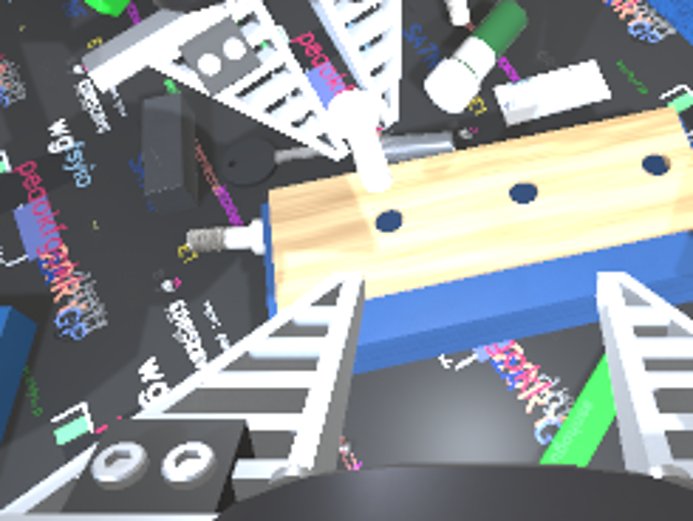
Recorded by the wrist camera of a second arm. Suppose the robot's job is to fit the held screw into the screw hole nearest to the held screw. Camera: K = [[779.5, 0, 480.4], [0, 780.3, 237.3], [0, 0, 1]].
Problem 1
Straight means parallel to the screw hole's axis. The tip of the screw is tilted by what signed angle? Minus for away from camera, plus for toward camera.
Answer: +10.4°
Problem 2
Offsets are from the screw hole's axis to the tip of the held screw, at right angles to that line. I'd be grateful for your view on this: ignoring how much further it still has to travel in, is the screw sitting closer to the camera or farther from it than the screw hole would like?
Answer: closer
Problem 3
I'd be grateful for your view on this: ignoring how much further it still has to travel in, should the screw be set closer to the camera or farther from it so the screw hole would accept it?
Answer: farther
